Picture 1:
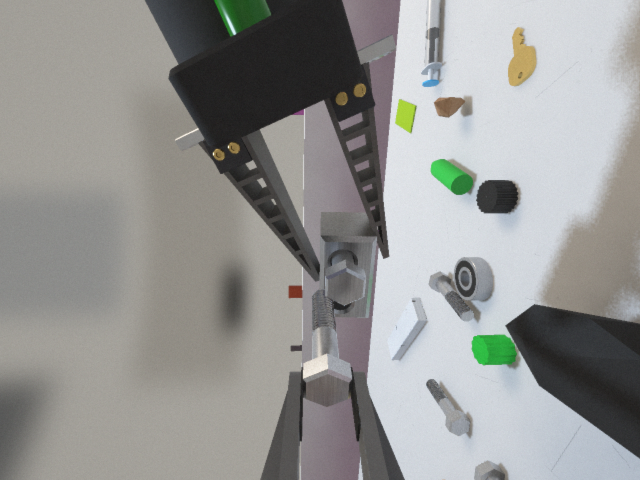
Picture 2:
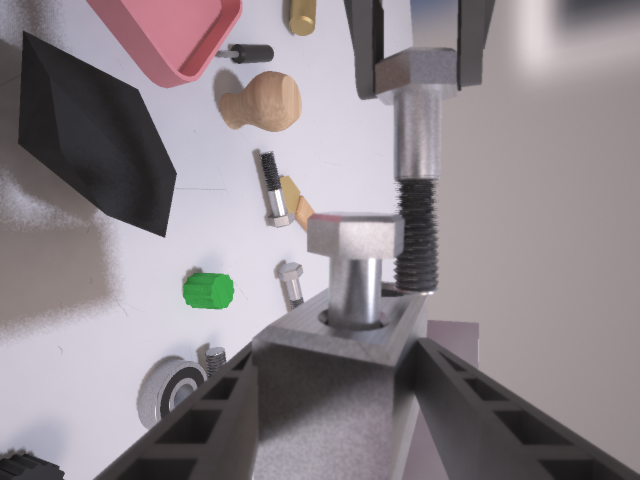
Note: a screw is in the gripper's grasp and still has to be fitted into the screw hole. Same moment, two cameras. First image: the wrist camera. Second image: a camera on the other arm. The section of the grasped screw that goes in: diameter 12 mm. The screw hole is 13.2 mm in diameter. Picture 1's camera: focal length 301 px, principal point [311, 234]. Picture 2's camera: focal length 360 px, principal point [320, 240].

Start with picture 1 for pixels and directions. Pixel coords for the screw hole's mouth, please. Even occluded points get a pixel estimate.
[340, 303]
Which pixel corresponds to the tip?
[322, 297]
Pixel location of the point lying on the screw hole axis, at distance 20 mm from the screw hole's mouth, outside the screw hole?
[342, 327]
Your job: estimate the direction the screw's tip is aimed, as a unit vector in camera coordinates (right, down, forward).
[0.00, -0.43, 0.90]
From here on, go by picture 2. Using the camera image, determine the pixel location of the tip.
[415, 290]
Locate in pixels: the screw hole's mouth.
[381, 289]
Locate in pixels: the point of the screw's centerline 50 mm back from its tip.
[417, 95]
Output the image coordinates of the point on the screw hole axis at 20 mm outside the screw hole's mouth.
[384, 221]
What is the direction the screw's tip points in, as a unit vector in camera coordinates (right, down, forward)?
[0.02, 0.99, 0.11]
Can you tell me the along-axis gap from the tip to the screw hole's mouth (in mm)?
2.4 mm
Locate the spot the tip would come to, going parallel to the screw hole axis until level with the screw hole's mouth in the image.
[415, 298]
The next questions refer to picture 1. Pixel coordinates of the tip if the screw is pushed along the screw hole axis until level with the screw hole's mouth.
[322, 294]
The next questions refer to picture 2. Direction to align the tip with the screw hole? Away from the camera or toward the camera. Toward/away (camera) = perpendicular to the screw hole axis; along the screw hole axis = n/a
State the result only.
away
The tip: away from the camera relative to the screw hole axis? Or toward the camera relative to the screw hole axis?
toward
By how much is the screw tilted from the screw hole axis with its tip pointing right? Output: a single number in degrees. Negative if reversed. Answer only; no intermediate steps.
2
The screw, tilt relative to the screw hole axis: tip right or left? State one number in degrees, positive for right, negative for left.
2
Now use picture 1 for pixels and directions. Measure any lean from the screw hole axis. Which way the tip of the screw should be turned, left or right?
It should be turned to the right.
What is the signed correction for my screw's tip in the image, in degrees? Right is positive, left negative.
2°
